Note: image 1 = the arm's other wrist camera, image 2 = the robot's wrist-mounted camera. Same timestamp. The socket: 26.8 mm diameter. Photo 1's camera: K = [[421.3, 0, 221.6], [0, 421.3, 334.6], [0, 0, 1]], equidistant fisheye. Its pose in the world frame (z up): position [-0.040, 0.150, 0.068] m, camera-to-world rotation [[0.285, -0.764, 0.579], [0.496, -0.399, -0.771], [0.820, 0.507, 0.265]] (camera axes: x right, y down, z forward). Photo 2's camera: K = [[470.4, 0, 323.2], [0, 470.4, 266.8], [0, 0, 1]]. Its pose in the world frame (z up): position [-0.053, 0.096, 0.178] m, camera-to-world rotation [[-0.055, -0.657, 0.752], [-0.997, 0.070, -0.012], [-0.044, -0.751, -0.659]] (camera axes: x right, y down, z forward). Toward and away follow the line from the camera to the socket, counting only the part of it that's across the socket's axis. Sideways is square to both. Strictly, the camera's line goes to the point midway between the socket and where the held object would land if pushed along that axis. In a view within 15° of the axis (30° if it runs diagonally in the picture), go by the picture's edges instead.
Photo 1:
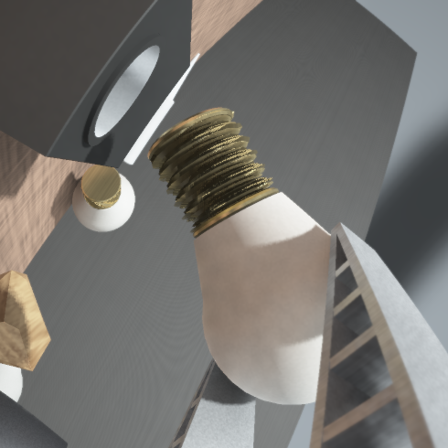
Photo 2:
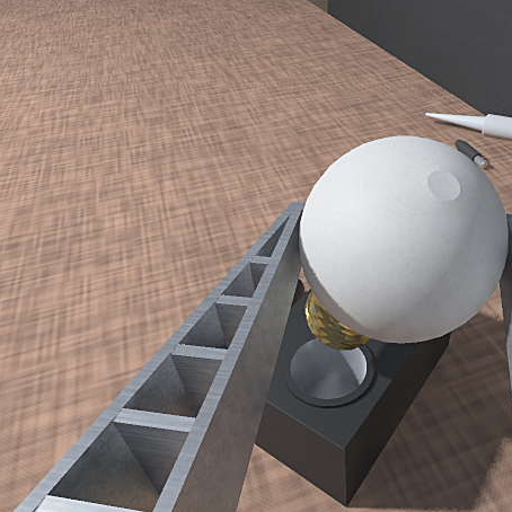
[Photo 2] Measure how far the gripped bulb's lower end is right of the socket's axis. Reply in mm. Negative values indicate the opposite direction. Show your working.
Leading end at (341, 314), socket at (328, 365)
Gap along the axis ≈ 17.8 mm
Pushed straight in, it lands at (342, 348)
Its miss has a component of 15.1 px right
Scale that way ≈ 2.81 px/mm
Offset = 15.1 / 2.81 = 5.4 mm
So: 5.4

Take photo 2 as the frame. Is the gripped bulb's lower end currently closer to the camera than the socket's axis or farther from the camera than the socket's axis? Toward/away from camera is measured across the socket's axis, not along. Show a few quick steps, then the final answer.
Photo 2: leading end at (341, 314), socket at (328, 365)
Photo 1: leading end at (188, 132), socket at (127, 91)
Let g be the gap along the axis, d the offset away from photo 2's camera, and s the offset to the right in photo 2
s ≈ 5.4 mm
In photo 2 it looks 16.7 mm out along the axis: 0.6 g + 0.8 d - 0.02 s = 16.7
In photo 1 it looks 19.5 mm out along the axis: 0.97 g + 0.2 d + 0.12 s = 19.5
Solving: g = 17.9 mm, d = 7.6 mm
So: Farther

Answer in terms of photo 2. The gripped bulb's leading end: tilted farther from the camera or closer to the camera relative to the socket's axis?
Farther

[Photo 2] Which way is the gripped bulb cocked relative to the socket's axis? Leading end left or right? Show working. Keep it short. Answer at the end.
Leading end at (341, 314)
50 mm back along its center line: (392, 250)
If it were straight, that would be at (338, 186)
The difference has a component of 47.7 px right
At about 3.93 px/mm, that's 47.7 / 3.93 = 12.1 mm
Its rear end leans asin(12.1 / 50) = 14° that way, so its leading end points left
So: Left

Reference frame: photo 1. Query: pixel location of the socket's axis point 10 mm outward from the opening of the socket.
(161, 111)

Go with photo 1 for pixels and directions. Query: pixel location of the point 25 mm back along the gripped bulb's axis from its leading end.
(235, 213)

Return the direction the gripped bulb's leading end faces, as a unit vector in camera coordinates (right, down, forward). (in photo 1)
[-0.49, -0.86, -0.16]

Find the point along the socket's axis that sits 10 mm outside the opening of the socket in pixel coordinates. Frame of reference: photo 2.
(327, 347)

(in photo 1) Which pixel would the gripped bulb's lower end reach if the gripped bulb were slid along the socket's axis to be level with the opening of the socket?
(132, 98)

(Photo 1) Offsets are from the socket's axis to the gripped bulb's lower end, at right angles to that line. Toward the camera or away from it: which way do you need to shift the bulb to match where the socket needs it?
Toward
